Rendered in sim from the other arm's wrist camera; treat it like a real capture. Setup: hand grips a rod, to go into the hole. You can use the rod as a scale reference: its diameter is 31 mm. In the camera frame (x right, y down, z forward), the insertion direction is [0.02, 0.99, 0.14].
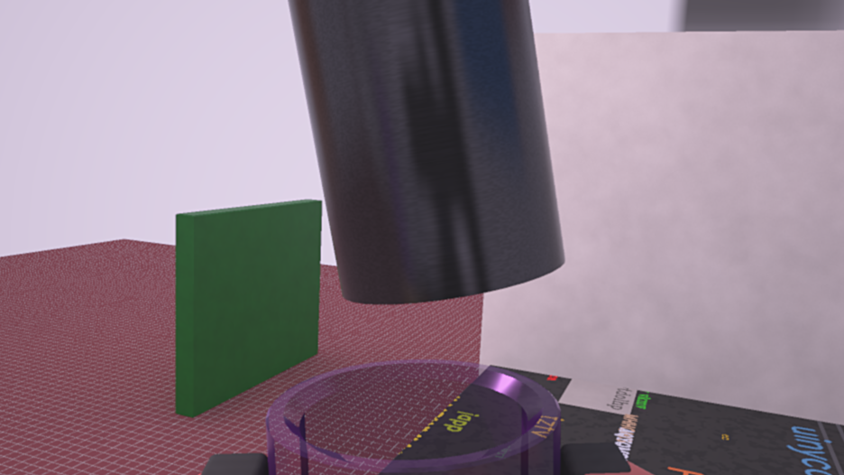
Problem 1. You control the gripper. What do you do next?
Swing the rod's tail end 8° right, pivoting on its tip. Move the rod 6 mm left and 3 mm towards the camera. Then slide it straight in.
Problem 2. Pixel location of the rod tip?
(452, 274)
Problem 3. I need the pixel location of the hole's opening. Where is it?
(413, 402)
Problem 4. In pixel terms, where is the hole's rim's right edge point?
(526, 400)
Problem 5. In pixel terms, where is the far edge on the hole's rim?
(415, 366)
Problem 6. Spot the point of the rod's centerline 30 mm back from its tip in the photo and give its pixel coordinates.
(416, 55)
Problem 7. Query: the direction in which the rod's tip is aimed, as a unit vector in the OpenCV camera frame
[0.17, 0.98, 0.13]
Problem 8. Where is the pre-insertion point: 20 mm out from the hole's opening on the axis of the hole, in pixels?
(409, 259)
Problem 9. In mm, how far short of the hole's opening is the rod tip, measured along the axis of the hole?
17 mm
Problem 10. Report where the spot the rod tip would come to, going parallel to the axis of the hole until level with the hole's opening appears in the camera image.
(454, 393)
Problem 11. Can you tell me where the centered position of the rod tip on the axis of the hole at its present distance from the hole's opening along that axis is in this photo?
(410, 279)
